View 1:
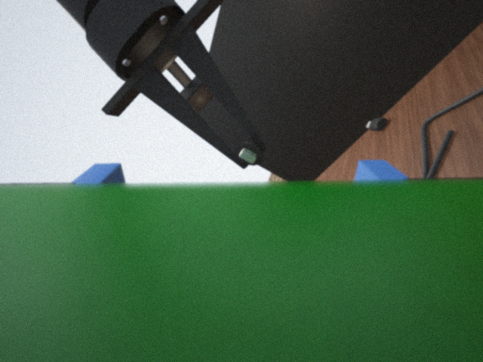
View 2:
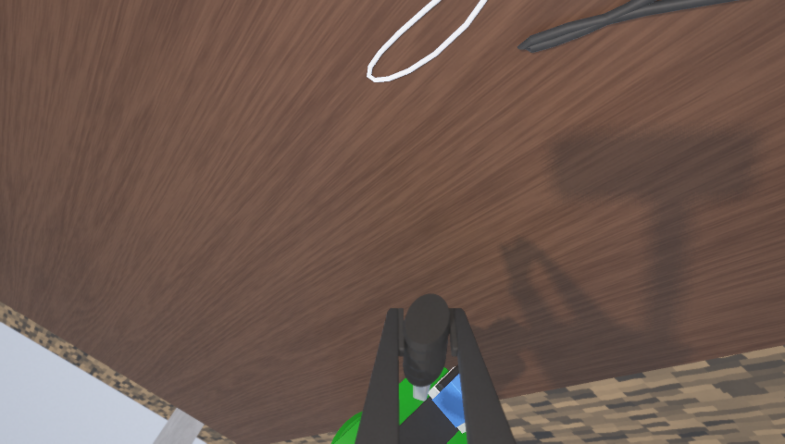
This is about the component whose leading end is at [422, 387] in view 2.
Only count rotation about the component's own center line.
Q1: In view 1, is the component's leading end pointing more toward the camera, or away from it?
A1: toward
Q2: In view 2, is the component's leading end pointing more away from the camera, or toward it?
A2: away
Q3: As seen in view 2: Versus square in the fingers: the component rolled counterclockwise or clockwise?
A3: clockwise
